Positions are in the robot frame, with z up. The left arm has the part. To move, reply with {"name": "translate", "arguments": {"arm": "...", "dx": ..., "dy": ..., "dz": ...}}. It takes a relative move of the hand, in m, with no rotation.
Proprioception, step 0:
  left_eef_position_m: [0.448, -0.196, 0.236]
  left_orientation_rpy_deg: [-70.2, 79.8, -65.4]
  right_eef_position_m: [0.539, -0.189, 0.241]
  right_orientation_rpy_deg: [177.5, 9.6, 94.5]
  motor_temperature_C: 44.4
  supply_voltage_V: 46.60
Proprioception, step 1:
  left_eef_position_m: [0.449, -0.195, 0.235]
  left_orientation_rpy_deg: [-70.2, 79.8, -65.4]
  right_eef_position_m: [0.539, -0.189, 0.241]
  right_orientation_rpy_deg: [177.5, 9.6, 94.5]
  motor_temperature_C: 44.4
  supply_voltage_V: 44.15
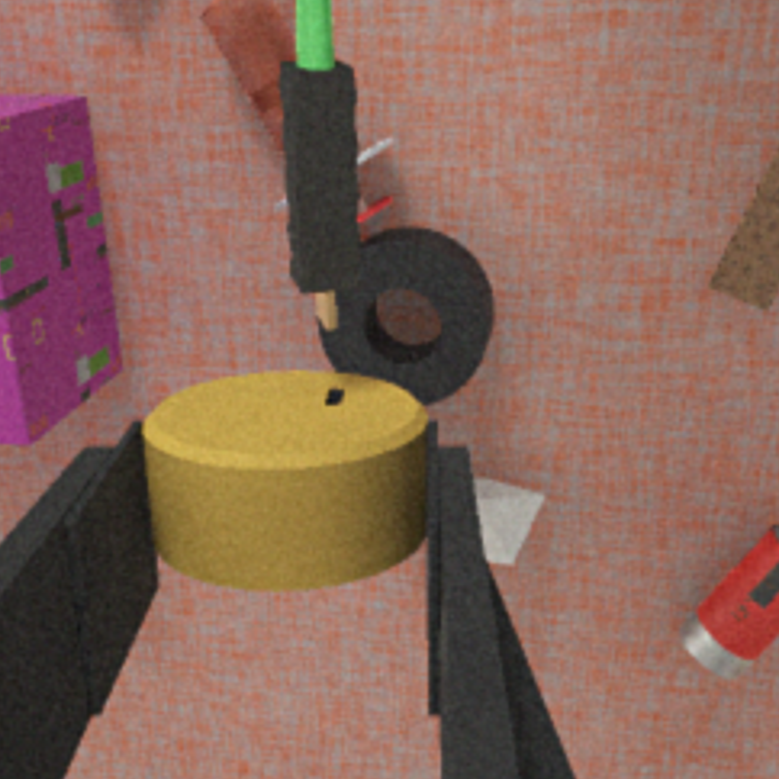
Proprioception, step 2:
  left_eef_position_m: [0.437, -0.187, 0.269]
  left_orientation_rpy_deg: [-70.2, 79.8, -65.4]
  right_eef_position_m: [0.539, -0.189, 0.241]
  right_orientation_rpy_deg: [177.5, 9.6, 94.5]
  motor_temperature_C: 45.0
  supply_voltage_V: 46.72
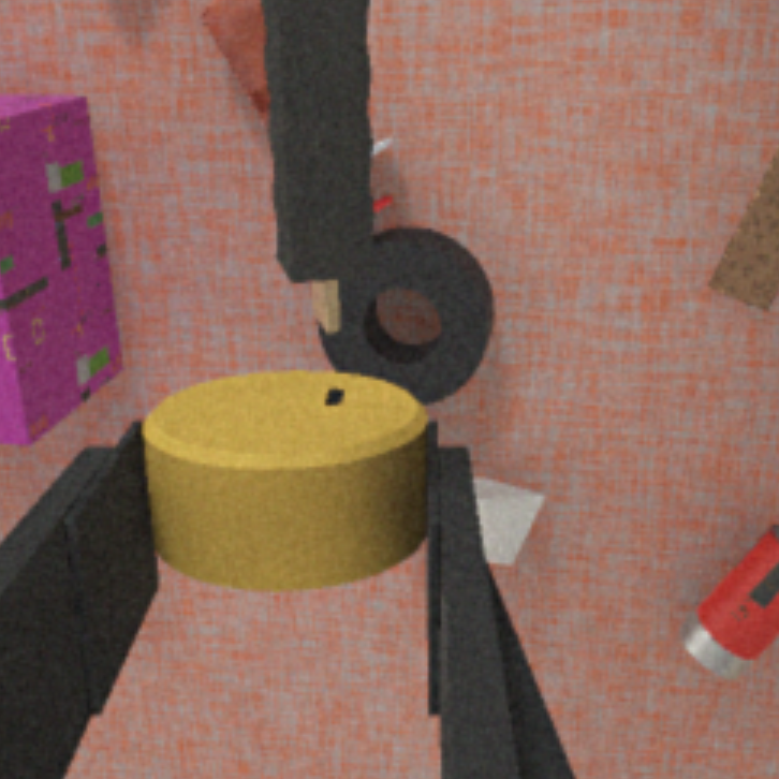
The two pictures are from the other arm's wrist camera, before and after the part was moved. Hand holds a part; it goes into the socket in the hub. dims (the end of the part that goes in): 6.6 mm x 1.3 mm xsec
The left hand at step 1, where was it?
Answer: [0.449, -0.195, 0.235]
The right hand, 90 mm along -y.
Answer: {"name": "translate", "arguments": {"arm": "right", "dx": 0.000, "dy": -0.090, "dz": 0.000}}
